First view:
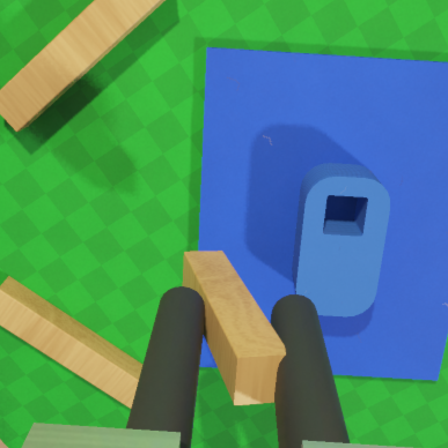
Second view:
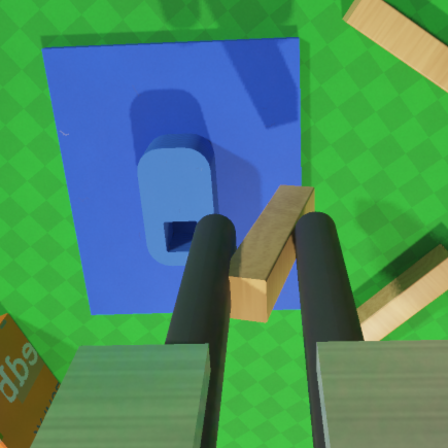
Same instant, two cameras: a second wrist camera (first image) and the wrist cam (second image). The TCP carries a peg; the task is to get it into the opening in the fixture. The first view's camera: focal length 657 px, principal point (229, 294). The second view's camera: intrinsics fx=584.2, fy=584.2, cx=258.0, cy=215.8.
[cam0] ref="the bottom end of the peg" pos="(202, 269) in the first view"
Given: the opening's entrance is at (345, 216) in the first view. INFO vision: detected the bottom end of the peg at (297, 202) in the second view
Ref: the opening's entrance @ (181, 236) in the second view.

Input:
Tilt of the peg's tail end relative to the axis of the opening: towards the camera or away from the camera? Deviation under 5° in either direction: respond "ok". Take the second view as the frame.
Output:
ok
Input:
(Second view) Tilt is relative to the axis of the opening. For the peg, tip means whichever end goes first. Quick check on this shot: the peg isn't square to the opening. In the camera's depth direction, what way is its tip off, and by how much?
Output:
Toward the camera, 2°
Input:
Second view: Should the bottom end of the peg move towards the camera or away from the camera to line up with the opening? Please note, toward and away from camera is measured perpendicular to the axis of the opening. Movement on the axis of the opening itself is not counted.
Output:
away
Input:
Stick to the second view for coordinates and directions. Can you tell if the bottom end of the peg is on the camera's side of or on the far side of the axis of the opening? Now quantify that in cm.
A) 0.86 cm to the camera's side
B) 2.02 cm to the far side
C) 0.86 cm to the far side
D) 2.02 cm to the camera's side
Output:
D
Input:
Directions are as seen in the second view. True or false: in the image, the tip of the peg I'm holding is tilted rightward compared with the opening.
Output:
True
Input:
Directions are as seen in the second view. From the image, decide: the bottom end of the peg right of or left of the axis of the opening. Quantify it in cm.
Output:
3.42 cm right
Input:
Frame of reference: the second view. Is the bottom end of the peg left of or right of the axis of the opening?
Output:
right
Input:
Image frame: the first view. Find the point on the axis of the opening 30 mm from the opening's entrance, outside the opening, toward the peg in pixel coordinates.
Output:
(364, 255)
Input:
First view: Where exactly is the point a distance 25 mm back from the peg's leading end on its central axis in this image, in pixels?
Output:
(225, 310)
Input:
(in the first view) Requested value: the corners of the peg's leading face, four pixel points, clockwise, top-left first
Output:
(183, 251), (223, 250), (220, 287), (182, 288)
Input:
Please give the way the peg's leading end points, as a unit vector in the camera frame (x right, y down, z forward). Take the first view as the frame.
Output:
[-0.24, -0.41, 0.88]
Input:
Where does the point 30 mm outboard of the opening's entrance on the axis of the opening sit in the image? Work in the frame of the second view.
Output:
(167, 284)
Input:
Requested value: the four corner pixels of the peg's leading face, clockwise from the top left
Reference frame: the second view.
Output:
(279, 184), (314, 187), (314, 220), (280, 217)
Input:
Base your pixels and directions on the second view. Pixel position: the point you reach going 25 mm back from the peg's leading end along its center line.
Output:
(276, 238)
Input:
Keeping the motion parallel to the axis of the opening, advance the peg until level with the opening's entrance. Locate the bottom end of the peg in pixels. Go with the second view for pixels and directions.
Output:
(295, 191)
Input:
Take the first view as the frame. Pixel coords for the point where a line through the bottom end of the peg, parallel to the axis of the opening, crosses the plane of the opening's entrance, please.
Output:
(204, 257)
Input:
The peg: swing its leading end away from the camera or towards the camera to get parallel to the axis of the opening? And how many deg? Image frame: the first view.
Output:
4° away
